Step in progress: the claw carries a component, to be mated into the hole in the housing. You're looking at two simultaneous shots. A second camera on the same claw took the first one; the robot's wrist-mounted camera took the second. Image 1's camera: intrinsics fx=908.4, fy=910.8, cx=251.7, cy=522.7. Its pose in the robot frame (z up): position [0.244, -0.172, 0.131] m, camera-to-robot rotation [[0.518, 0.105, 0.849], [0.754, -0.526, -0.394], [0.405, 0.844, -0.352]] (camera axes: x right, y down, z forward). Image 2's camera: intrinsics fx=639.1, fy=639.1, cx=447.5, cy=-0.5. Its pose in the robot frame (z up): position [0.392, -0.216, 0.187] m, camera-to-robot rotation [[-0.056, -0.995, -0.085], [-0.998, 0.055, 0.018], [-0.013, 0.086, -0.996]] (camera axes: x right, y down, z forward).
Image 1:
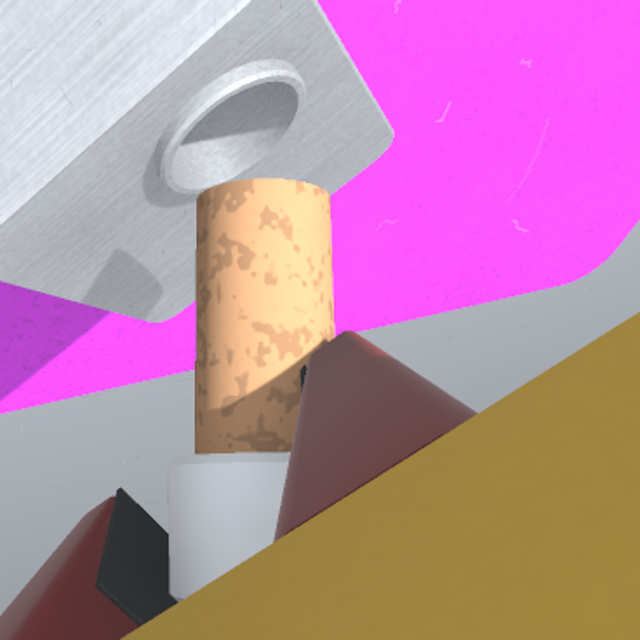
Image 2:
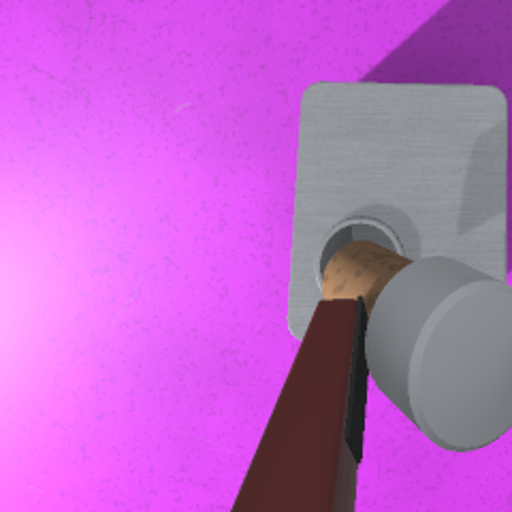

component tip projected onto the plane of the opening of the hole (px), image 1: (225, 141)
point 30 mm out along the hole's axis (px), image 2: (333, 305)

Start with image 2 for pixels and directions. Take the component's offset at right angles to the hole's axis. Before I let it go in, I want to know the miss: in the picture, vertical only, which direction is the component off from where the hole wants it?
Down

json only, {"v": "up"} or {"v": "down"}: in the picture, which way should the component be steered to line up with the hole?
{"v": "up"}
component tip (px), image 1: (263, 201)

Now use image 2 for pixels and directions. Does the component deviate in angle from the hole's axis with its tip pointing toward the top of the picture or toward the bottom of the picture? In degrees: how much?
3.4 degrees up

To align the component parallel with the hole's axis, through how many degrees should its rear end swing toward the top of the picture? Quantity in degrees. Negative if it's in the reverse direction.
3.4
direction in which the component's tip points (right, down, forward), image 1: [-0.01, -1.00, -0.04]

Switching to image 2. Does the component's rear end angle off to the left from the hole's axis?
no

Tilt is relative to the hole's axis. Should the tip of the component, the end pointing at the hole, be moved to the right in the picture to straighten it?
Yes
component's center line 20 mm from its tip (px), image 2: (403, 311)
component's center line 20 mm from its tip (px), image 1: (265, 381)
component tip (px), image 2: (358, 279)
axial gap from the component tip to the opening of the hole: 8.2 mm
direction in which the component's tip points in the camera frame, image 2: [-0.51, 0.10, 0.85]
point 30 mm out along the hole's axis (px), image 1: (375, 359)
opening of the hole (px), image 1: (235, 138)
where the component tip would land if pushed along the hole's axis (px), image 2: (363, 269)

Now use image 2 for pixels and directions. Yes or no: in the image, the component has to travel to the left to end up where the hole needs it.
Yes

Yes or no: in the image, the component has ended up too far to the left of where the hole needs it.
No
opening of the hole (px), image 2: (359, 264)

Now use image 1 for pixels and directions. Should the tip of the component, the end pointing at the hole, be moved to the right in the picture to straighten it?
No
